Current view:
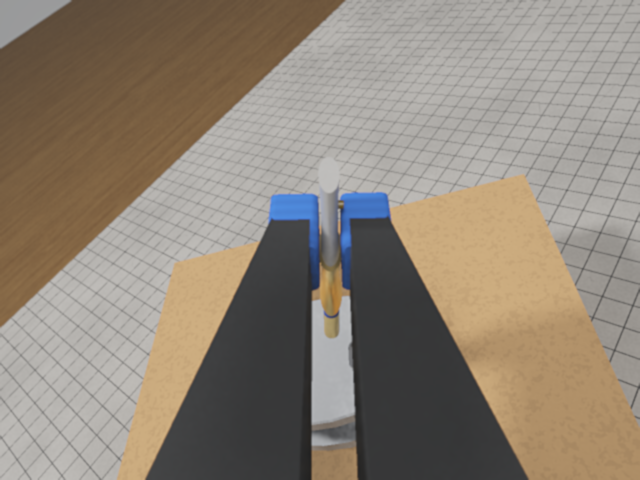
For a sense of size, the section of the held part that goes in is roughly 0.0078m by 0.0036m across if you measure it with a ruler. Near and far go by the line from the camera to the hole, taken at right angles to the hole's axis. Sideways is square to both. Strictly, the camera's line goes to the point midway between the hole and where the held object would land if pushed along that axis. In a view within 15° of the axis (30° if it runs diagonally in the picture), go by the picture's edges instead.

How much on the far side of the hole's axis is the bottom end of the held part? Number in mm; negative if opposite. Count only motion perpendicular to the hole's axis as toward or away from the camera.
+5.8
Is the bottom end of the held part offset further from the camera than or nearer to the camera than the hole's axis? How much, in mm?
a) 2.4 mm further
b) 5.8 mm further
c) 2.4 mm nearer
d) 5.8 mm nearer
b
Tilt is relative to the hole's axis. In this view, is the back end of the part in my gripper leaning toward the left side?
No
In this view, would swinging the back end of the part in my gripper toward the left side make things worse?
No
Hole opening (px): (357, 353)
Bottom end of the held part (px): (331, 325)
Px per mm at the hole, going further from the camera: 3.5
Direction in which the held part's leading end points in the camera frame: [0.03, 0.70, 0.71]
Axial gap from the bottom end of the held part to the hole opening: 7.4 mm
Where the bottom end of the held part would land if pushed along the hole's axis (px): (340, 341)
